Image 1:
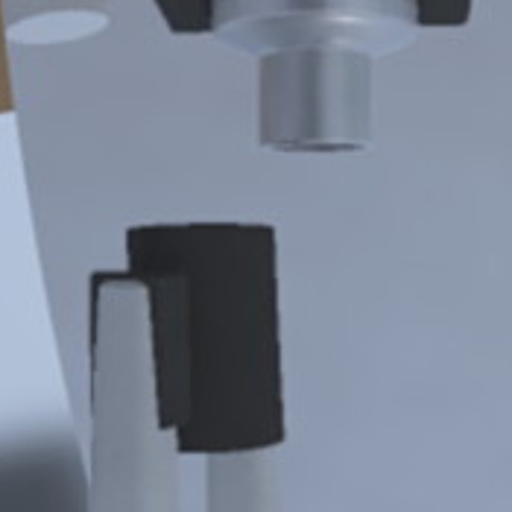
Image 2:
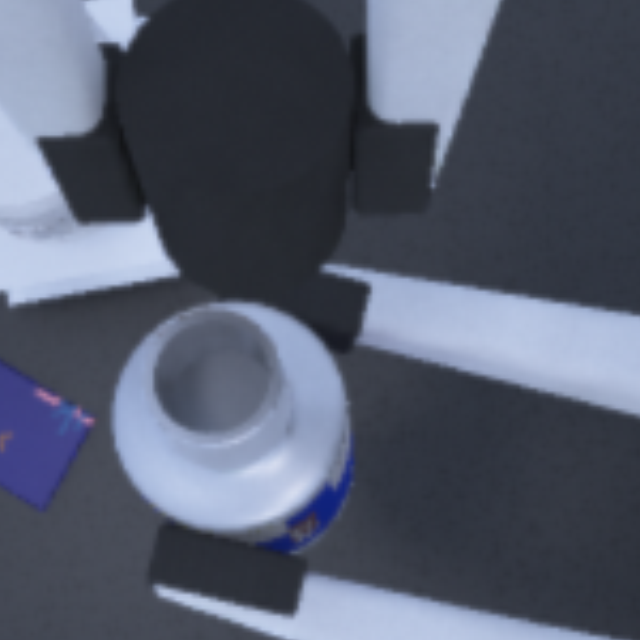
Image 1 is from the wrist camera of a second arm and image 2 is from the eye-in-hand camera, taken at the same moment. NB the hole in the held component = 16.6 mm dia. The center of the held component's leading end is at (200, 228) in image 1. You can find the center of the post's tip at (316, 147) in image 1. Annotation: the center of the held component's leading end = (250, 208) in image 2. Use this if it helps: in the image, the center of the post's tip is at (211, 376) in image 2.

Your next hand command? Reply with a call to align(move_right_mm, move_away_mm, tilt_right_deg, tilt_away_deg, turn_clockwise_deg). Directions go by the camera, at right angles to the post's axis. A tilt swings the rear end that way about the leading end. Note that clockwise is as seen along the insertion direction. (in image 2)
align(-9.6, -12.5, -2, 3, 0)
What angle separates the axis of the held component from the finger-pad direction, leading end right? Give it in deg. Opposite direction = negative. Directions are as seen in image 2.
-1
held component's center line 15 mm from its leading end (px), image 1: (204, 340)
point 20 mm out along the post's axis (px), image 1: (320, 296)
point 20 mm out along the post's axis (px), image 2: (183, 316)
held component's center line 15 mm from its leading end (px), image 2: (242, 149)
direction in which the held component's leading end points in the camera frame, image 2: [-0.02, 0.30, 0.95]
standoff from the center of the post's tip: 11 mm
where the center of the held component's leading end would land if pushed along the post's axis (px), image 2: (259, 246)
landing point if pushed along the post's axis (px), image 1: (200, 148)
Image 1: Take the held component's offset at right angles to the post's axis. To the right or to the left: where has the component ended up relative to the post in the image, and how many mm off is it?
To the left, 16 mm
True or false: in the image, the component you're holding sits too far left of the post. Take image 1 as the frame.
True
